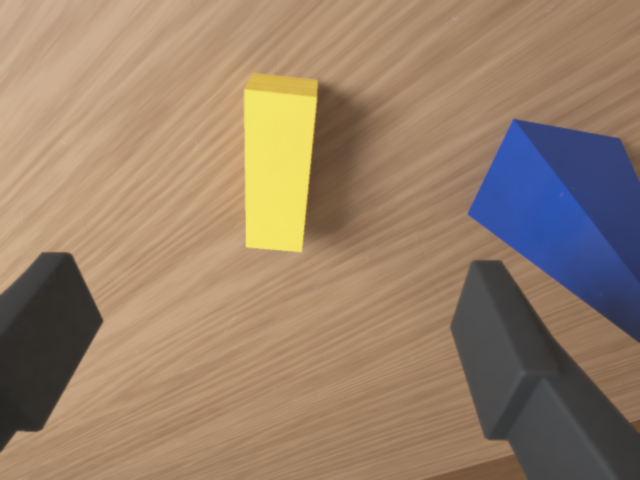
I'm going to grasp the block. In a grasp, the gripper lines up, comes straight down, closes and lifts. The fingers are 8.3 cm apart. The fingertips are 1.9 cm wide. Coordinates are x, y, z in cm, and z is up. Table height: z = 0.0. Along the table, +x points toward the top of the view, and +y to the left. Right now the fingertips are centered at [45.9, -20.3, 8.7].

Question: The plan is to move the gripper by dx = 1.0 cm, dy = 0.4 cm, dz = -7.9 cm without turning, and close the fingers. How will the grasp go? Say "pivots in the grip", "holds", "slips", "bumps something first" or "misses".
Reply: holds

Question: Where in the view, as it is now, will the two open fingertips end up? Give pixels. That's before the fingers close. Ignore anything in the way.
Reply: [170, 115] and [396, 119]

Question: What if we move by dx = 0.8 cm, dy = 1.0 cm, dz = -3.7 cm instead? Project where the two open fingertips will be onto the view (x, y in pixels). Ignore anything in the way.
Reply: [106, 177] and [396, 182]

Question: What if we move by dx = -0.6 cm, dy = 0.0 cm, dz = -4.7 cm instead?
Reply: [163, 198] and [417, 203]

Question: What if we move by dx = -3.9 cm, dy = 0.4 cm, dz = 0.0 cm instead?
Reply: [126, 387] and [417, 392]

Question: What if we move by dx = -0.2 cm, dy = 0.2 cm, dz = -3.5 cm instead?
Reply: [139, 209] and [418, 214]

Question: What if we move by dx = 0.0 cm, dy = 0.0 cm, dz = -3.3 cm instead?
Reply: [143, 207] and [428, 212]

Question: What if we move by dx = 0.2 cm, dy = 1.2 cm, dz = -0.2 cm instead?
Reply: [36, 274] and [403, 281]

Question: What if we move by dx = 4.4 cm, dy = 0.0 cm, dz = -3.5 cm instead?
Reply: [94, 41] and [459, 48]
